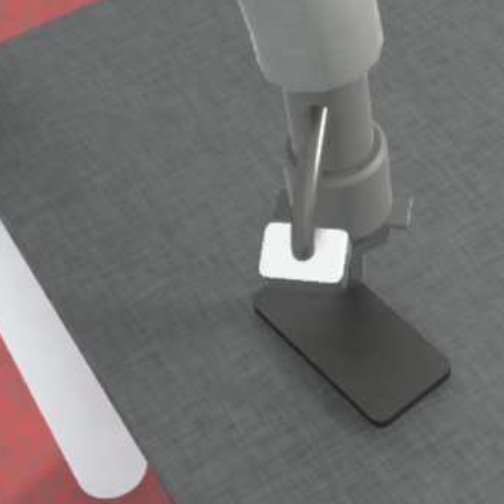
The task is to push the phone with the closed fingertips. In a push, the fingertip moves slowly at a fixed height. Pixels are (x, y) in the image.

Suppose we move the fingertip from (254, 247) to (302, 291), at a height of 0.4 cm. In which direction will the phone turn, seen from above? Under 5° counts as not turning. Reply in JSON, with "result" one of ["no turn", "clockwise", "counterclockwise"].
{"result": "no turn"}
